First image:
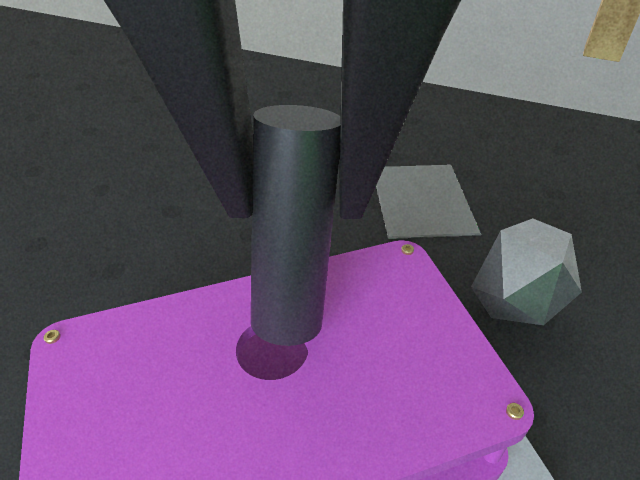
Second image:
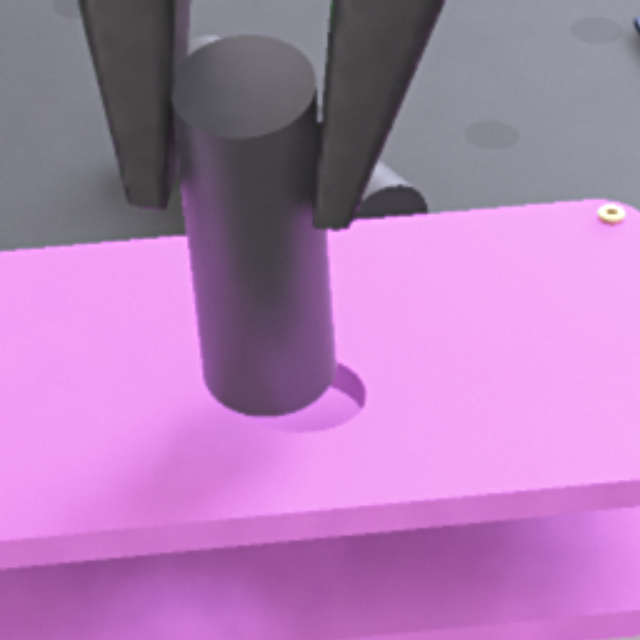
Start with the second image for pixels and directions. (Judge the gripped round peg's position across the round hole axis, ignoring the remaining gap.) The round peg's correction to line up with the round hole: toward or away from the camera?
Away
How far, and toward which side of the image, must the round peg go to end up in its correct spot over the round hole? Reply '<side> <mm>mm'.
right 4.3mm
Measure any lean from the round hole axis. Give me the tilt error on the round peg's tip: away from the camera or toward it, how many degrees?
Away from the camera, 14°
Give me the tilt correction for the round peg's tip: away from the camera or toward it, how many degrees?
Toward the camera, 14°
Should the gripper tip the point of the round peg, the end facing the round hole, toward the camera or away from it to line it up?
Toward the camera
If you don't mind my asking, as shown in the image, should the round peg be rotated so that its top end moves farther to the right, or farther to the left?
Its top end should move 5° farther to the right.
